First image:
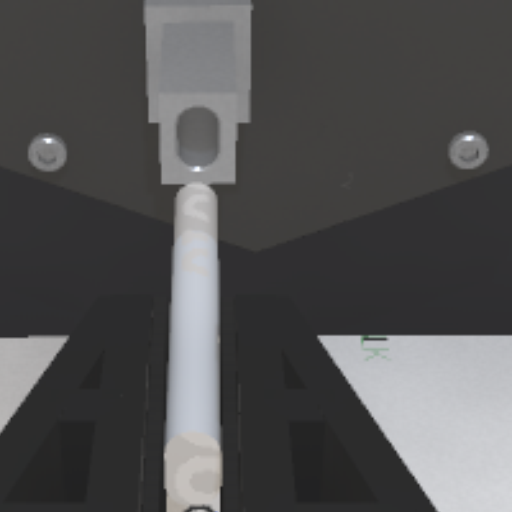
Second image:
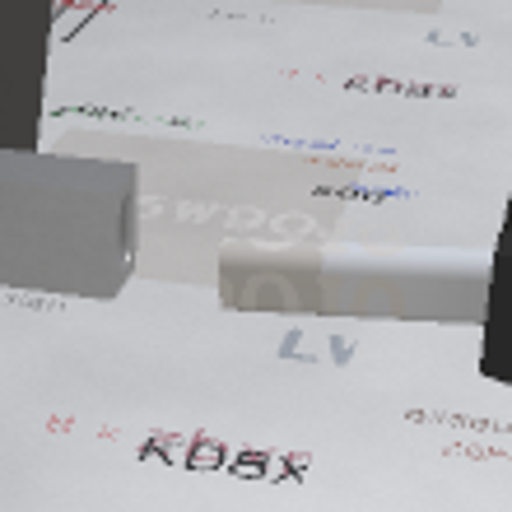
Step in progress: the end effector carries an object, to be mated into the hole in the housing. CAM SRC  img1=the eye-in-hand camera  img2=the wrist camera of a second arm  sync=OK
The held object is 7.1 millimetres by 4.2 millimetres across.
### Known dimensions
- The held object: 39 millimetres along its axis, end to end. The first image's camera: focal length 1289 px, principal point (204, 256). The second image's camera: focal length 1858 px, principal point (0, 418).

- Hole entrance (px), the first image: (198, 139)
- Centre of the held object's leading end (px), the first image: (196, 214)
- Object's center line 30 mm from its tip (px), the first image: (193, 395)
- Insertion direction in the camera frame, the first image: [0.00, -0.58, 0.82]
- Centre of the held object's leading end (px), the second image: (224, 273)
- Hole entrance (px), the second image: (125, 232)
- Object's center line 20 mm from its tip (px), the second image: (440, 284)
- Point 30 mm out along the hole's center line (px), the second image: (445, 271)
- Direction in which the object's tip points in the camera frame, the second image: [-0.94, -0.08, 0.33]
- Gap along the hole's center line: 0.0098 m
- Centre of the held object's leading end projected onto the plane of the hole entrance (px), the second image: (124, 261)
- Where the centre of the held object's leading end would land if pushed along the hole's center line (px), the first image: (196, 163)

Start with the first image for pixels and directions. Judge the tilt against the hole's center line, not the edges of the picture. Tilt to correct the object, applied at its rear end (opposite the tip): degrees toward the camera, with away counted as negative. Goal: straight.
-5°

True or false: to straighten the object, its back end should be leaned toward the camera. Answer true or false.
false

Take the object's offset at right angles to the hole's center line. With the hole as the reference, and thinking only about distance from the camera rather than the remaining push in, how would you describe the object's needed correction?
Closer to the camera

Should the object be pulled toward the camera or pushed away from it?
pulled

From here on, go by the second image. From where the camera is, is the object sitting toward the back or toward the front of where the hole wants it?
back

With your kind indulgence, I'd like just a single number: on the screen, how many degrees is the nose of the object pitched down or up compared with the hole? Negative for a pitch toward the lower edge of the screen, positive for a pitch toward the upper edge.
-4°
